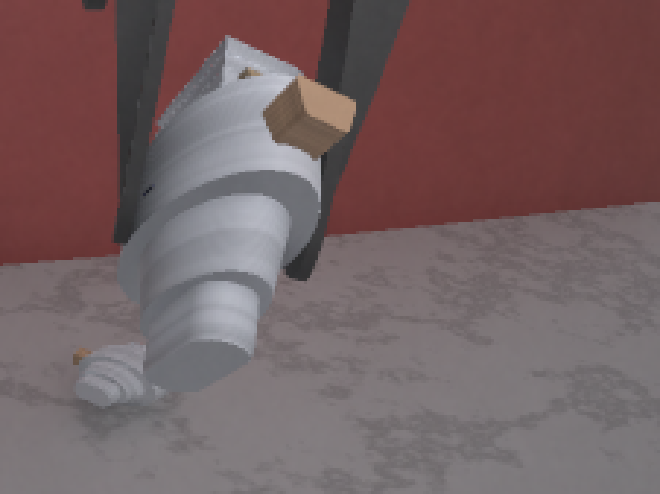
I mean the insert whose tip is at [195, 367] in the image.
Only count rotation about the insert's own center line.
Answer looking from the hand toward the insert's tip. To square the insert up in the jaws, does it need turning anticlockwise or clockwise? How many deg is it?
clockwise, 17°
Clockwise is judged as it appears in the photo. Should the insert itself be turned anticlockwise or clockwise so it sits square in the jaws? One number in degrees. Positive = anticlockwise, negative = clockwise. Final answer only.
17
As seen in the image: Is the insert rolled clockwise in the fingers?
yes
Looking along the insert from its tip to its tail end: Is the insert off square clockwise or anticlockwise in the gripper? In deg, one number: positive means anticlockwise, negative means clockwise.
-17
